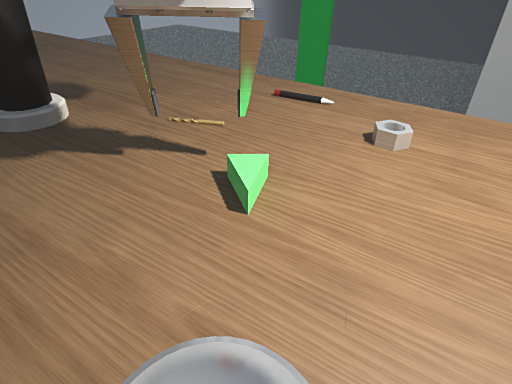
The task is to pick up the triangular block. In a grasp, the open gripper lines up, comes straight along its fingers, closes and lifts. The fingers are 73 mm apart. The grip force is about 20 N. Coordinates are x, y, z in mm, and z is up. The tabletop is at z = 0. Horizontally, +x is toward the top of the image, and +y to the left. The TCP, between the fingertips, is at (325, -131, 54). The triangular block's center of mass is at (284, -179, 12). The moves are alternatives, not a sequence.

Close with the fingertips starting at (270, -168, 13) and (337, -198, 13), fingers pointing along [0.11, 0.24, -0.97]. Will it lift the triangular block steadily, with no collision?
No

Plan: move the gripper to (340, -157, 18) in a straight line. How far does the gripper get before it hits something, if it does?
All the way

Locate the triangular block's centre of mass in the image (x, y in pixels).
(247, 176)

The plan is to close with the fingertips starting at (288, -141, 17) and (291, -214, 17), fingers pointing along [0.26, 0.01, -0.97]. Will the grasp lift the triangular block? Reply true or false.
true

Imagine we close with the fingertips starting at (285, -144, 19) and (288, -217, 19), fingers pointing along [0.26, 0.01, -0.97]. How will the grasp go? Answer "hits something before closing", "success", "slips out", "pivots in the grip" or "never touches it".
success

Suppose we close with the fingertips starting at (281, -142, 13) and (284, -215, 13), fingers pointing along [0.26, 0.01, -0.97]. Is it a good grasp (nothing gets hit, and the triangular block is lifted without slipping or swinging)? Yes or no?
Yes

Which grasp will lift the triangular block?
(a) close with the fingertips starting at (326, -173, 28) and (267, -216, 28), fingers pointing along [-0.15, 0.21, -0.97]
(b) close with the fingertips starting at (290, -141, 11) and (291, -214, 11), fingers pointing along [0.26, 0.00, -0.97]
(b)

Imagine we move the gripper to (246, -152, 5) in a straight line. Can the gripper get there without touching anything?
No.

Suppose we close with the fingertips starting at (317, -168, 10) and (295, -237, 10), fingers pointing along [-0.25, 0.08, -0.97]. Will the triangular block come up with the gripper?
No

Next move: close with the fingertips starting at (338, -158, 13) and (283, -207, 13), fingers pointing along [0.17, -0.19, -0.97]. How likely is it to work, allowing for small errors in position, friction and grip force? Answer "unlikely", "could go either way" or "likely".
could go either way

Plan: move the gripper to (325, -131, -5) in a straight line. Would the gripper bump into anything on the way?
Yes.

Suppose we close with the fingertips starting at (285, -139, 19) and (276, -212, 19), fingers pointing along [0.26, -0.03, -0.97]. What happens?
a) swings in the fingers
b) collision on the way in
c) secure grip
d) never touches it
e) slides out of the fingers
c
